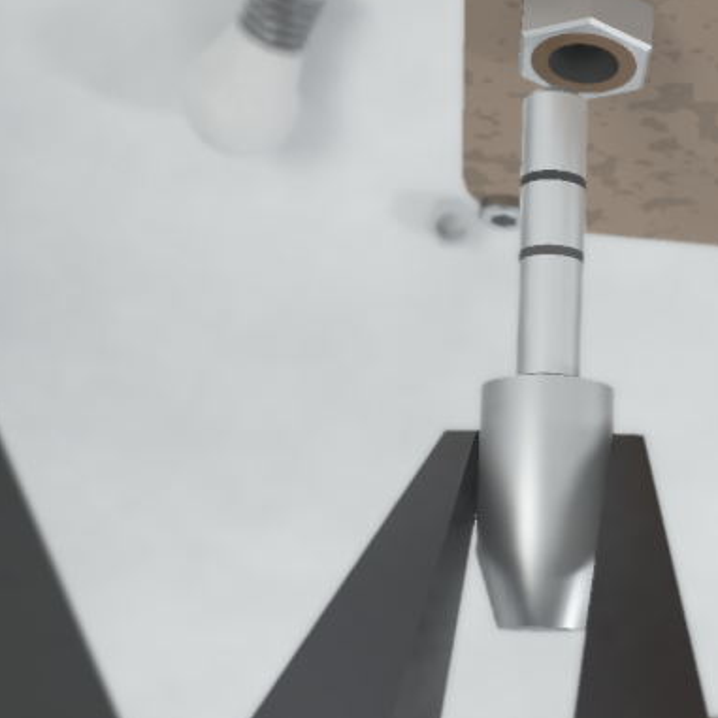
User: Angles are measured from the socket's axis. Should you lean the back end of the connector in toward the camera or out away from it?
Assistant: toward
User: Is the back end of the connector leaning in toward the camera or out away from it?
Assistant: away
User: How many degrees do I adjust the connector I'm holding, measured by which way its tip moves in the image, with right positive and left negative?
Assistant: 2°
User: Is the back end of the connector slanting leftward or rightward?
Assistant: It slants rightward.
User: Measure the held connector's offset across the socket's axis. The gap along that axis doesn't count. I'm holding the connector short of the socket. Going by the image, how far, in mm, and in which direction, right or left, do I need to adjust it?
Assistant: 2.6 mm, right
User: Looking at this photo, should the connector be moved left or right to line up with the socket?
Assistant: It should be moved right.
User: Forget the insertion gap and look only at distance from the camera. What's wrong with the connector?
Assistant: Too far from the camera.
